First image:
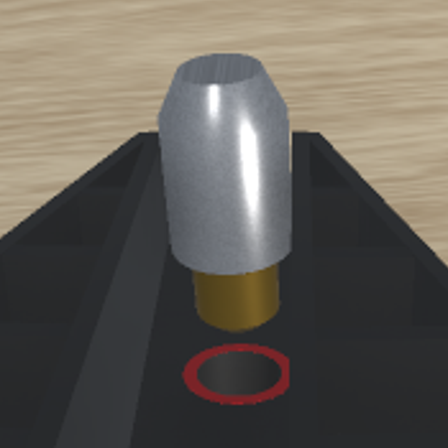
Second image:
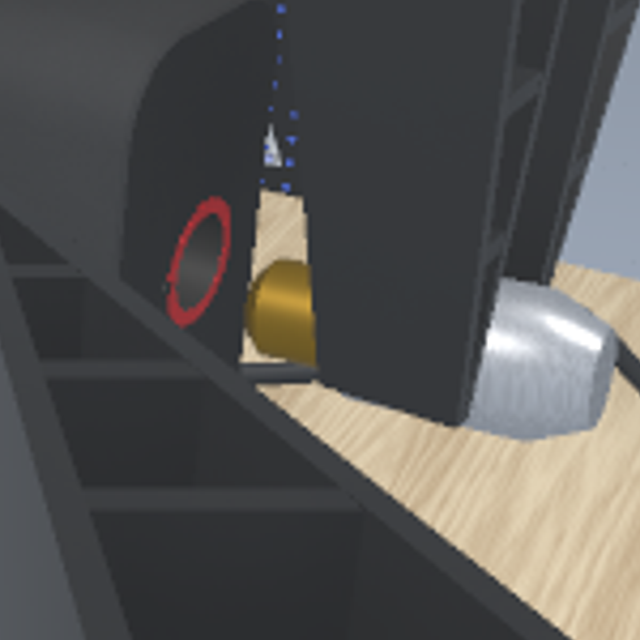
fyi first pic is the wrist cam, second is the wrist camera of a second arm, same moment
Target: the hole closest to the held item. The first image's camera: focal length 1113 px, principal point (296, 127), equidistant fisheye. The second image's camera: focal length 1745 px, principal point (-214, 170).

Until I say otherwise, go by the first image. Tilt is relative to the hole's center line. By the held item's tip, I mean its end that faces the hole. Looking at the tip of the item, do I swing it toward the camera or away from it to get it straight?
Toward

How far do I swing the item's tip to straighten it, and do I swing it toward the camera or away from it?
5°, toward the camera

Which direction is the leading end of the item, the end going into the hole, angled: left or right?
right

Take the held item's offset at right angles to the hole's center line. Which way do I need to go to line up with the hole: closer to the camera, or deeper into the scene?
Closer to the camera.
